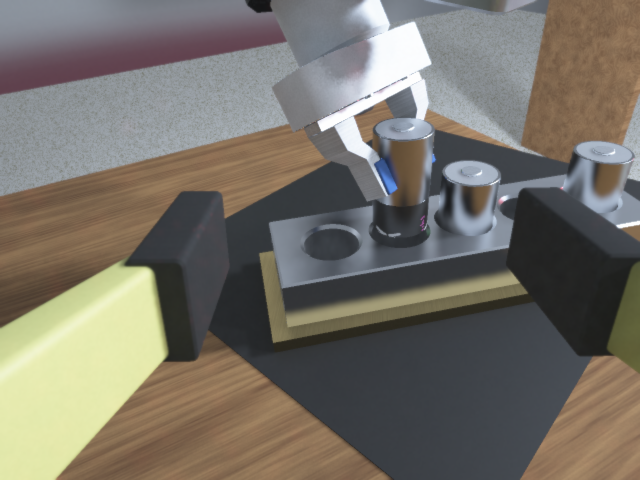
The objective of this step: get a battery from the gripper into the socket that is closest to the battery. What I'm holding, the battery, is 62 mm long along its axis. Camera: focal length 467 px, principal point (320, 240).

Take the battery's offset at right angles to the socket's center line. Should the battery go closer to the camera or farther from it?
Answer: Closer
